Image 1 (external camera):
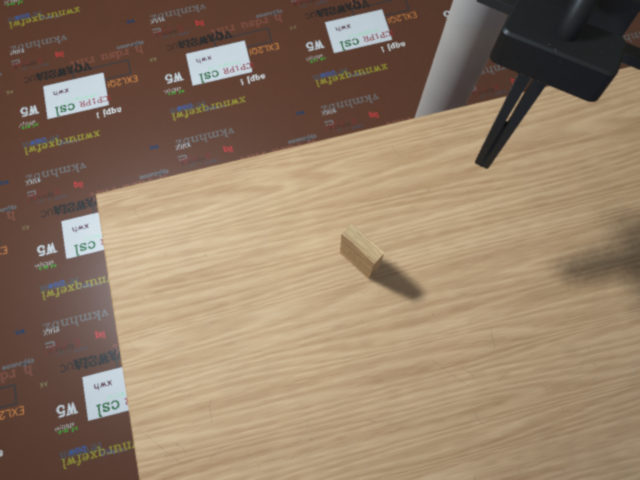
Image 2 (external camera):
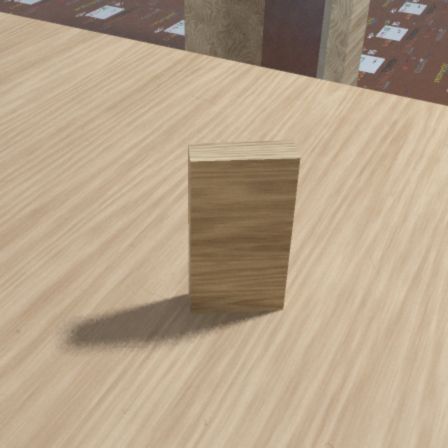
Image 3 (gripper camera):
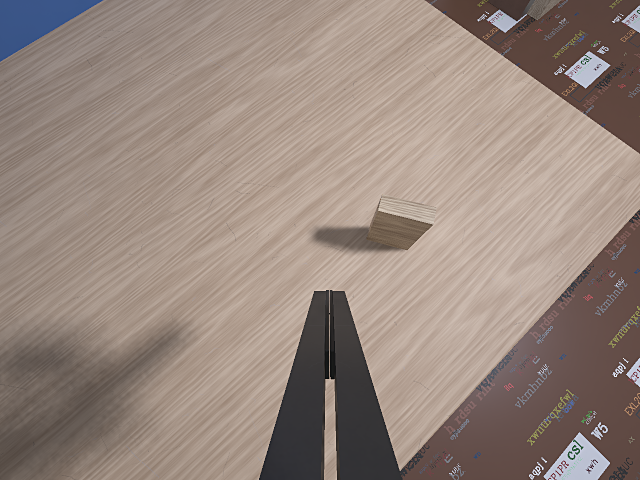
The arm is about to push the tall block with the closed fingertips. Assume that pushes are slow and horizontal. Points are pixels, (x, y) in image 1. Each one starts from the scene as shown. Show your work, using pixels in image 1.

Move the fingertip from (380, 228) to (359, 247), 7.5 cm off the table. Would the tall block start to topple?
Center of mass: (360, 252)
The push is 7.5 cm up, and the edge of the base is 0.8 cm past the center of mass.
Tipping takes table friction over about 0.1, and most tables have more.
Answer: Yes

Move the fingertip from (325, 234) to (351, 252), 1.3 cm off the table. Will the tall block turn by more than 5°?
Center of mass: (360, 252)
Looking along the push, its line passes 0.1 cm left of the center of mass.
That leaves almost no lever to turn it.
Answer: No.
